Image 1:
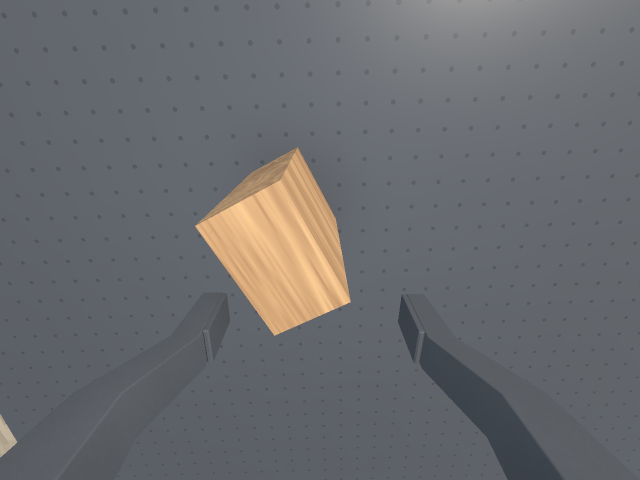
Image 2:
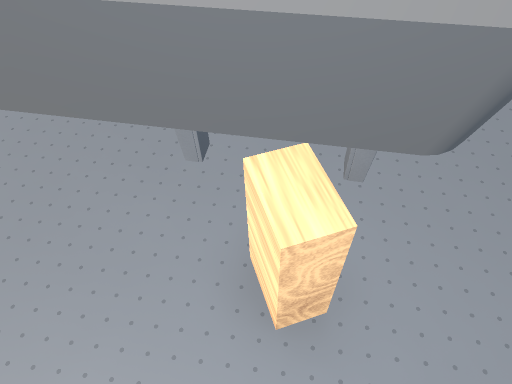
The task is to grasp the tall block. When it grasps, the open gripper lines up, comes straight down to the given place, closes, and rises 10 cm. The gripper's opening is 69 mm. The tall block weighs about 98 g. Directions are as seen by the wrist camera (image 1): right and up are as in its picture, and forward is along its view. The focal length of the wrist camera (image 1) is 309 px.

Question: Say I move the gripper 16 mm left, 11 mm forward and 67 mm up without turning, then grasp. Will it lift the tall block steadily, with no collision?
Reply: No.
